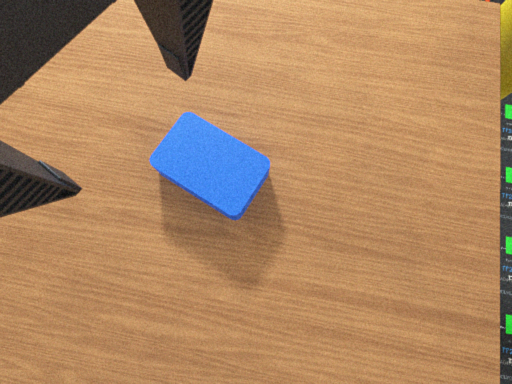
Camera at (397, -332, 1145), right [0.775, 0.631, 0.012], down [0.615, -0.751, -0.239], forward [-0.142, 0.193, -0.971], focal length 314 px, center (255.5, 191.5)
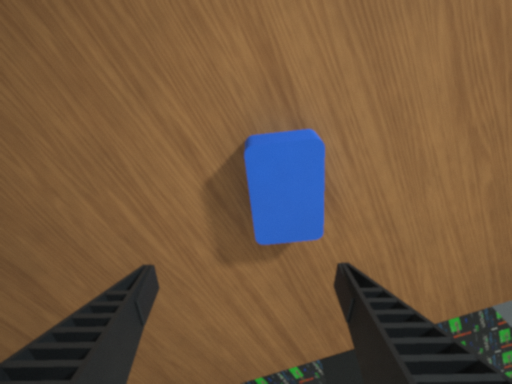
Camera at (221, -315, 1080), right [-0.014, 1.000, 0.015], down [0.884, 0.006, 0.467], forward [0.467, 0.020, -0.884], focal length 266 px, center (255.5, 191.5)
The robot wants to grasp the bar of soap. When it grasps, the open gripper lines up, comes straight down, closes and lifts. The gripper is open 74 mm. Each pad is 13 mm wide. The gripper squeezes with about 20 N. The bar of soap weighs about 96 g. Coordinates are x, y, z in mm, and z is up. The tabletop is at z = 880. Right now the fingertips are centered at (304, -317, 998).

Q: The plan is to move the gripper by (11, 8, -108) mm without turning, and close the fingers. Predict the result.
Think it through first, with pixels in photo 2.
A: Open fingertips: (212, 185) and (305, 184)
Their height above the table: 10 mm
Way in: a finger hits the bar of soap at (308, 200).
Answer: A finger hits the bar of soap on the way in.

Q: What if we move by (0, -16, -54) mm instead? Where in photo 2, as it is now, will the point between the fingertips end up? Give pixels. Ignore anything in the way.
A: (220, 207)

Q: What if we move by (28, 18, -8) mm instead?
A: (284, 305)
